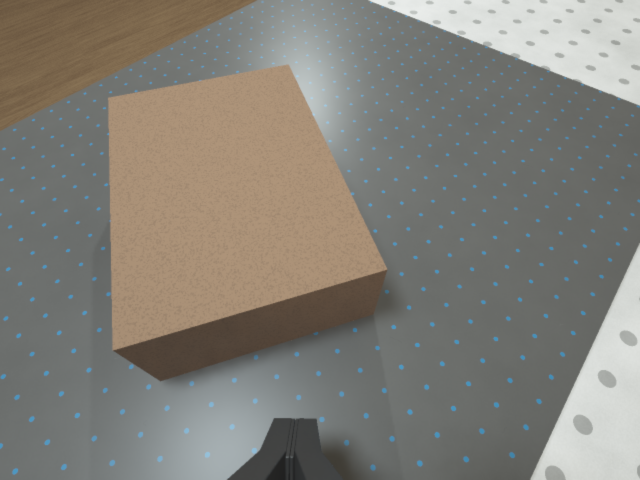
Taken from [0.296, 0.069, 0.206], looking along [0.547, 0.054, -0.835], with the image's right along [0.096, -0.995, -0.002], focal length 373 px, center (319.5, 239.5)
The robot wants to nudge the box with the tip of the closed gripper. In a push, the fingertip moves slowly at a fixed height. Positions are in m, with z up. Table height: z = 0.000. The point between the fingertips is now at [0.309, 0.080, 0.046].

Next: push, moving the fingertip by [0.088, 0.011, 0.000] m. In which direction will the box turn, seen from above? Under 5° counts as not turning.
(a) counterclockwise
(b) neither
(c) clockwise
a

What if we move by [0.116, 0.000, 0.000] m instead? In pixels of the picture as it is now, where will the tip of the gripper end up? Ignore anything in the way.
[322, 204]

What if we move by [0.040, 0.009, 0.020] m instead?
[282, 321]

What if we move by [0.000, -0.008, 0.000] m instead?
[316, 444]

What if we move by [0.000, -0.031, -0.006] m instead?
[374, 452]

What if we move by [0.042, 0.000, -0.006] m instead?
[308, 338]

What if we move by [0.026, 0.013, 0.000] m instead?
[271, 368]
